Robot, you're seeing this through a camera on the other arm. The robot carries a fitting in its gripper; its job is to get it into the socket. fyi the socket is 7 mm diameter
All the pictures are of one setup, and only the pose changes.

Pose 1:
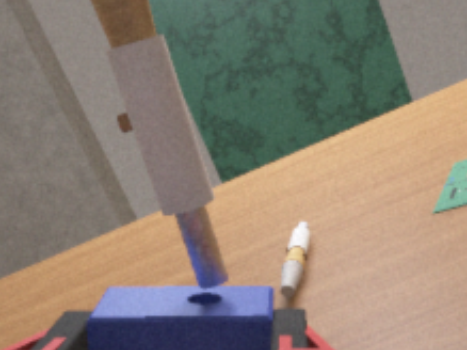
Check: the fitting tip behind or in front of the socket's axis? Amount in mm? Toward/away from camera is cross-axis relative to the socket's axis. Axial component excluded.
behind, 2 mm
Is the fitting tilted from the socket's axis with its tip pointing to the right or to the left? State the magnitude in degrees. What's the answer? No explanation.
right, 15°
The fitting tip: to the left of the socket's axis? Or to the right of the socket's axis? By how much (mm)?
right, 2 mm
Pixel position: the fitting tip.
(214, 282)
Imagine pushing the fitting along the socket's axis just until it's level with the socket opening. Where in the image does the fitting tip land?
(214, 295)

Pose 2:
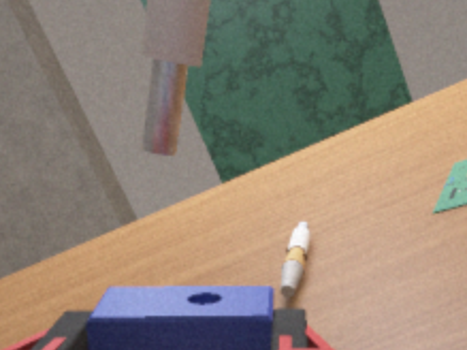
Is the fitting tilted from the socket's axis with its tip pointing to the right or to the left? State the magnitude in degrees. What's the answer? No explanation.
left, 11°
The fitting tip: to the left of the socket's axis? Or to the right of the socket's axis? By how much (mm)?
left, 7 mm
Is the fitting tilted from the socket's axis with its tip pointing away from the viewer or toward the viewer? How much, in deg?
toward, 2°
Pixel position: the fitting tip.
(158, 152)
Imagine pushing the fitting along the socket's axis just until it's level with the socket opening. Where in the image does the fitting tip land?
(169, 300)

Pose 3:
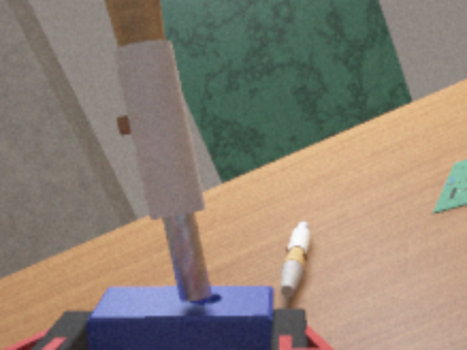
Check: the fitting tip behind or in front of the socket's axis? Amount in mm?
in front, 5 mm
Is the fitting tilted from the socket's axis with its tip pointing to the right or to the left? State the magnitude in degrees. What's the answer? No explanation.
right, 9°
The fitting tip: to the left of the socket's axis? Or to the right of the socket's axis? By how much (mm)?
left, 2 mm
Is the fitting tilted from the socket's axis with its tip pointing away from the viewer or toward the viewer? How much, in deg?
toward, 13°
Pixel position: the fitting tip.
(196, 298)
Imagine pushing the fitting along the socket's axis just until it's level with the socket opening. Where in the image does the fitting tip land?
(196, 307)

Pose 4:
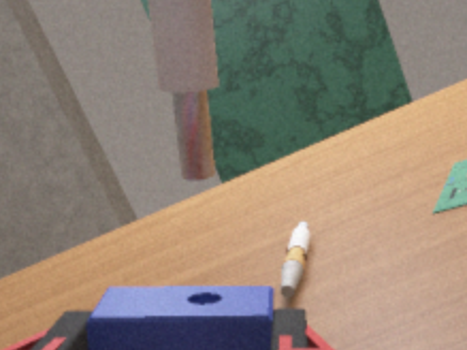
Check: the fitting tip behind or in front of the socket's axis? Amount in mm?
0 mm
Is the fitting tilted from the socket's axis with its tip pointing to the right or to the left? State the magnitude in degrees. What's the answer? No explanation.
right, 3°
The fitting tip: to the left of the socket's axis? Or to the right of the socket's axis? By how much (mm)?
0 mm
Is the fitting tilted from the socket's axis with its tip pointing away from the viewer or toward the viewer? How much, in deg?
away, 4°
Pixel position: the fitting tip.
(198, 176)
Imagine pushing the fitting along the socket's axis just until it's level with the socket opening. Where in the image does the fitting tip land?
(205, 298)

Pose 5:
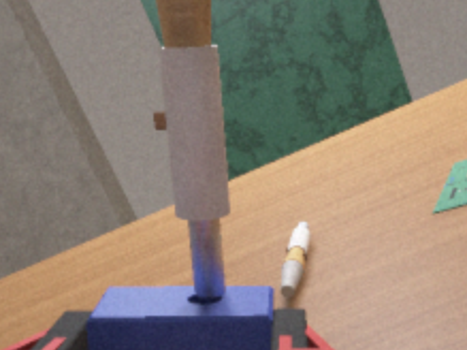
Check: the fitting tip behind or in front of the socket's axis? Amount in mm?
behind, 2 mm
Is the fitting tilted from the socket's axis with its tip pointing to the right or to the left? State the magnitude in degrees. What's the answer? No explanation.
right, 2°
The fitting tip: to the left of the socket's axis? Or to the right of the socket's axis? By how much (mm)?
right, 1 mm
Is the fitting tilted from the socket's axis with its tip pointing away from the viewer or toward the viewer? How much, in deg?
toward, 1°
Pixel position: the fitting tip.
(210, 293)
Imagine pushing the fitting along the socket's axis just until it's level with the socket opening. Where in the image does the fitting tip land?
(210, 294)

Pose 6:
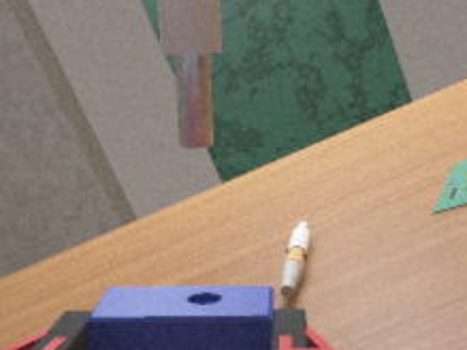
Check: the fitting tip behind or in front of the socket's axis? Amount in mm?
0 mm
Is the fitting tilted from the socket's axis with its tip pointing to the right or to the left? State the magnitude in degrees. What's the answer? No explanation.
0°
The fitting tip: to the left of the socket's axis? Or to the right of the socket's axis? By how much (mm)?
0 mm
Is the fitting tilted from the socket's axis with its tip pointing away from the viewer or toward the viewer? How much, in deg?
0°
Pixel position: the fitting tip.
(196, 145)
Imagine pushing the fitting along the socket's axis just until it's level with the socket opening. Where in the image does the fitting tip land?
(204, 298)

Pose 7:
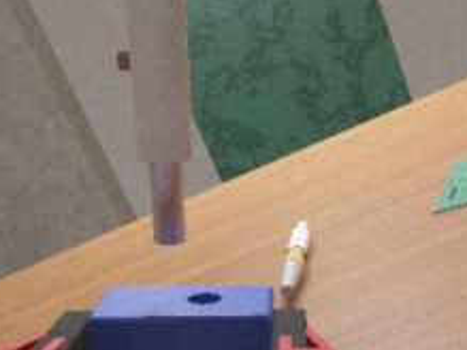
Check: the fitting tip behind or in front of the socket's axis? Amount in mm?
behind, 5 mm
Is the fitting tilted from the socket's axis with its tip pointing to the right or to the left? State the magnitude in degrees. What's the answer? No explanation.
0°
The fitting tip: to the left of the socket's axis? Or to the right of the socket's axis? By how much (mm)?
left, 6 mm
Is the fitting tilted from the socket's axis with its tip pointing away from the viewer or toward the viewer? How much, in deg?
toward, 2°
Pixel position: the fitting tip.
(170, 242)
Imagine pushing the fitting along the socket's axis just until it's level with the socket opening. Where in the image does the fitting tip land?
(173, 292)

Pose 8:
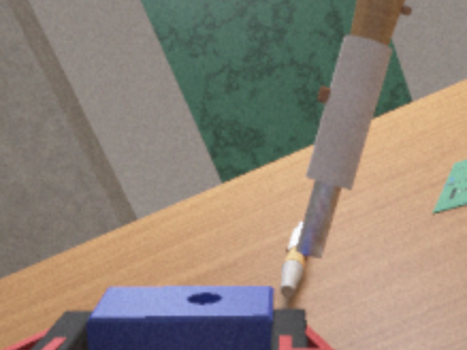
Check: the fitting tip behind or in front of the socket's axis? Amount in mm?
behind, 23 mm
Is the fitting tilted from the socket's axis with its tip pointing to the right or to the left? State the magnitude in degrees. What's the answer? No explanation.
left, 17°
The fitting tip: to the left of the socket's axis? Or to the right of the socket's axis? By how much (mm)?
right, 23 mm
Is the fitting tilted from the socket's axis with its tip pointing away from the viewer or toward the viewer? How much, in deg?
toward, 10°
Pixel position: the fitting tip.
(308, 254)
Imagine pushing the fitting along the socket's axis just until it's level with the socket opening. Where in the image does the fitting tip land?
(308, 263)
